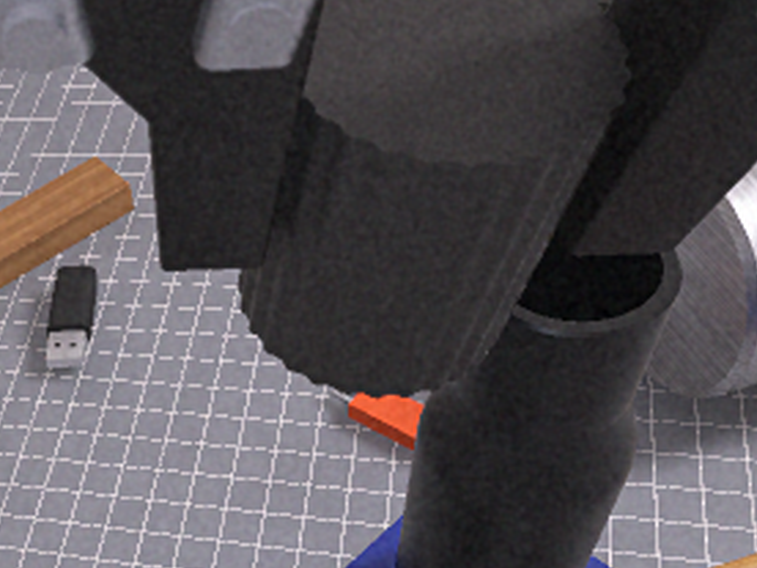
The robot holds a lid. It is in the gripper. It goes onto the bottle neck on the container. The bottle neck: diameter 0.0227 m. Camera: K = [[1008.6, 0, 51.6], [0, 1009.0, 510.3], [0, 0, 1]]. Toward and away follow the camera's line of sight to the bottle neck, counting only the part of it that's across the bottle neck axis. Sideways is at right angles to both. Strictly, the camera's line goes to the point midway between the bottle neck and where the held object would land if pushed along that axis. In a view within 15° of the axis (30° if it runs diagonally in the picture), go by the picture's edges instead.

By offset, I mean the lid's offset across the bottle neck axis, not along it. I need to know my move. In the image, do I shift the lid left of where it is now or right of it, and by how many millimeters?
Right of it, 21 mm

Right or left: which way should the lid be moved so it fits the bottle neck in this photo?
right

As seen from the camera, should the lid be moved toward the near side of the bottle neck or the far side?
far

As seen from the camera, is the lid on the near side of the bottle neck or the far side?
near

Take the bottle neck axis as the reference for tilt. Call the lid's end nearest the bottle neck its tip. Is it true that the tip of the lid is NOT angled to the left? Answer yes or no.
no

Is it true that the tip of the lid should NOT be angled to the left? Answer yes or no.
yes
